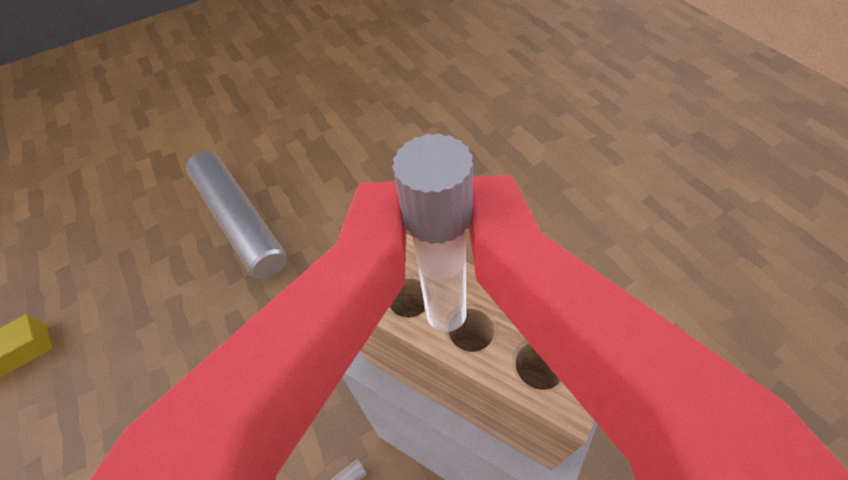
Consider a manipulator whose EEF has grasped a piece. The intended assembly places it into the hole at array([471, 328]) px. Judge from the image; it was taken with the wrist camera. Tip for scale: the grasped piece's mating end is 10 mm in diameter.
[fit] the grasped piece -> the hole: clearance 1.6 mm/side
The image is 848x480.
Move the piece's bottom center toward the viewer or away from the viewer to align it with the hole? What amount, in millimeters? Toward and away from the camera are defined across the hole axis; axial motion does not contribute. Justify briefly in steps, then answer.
Bottom at (446, 314), hole at (471, 328)
Gap along the axis ≈ 16.2 mm
Pushed straight in, it lands at (447, 339)
Its miss has a component of 12.3 px toward the viewer
Scale that way ≈ 3.32 px/mm
Offset = 12.3 / 3.32 = 3.7 mm
So: 3.7 mm away
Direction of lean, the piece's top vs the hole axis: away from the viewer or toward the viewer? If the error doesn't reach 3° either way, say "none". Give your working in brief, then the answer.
If it were straight, the piece would be seen about 25° from end-on
It's seen about 25° from end-on
Its top leans 25 - 25 = 0°
So: none
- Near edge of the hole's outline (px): (470, 350)
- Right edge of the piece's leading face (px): (464, 315)
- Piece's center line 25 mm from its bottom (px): (441, 262)
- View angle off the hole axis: 24°
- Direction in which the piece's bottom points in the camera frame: [0.08, 0.57, 0.82]
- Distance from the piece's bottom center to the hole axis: 7.7 mm
